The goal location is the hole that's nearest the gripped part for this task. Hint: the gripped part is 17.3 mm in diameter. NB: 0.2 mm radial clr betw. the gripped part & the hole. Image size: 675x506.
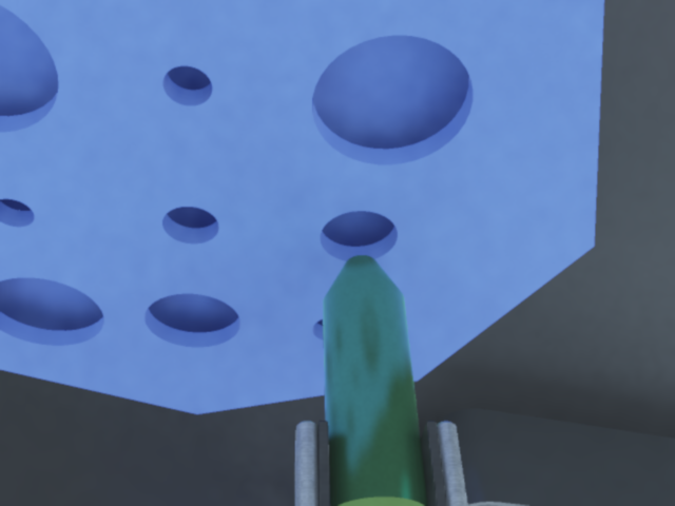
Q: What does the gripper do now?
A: It's lined up and straight, so slide it straight in.
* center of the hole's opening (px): [358, 237]
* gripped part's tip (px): [360, 265]
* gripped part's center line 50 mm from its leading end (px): [376, 487]
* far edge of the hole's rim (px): [360, 261]
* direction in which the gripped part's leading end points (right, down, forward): [-0.03, -0.77, 0.64]
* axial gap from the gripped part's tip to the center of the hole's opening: 8.1 mm
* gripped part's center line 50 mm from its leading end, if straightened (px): [376, 487]
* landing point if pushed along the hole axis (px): [359, 237]
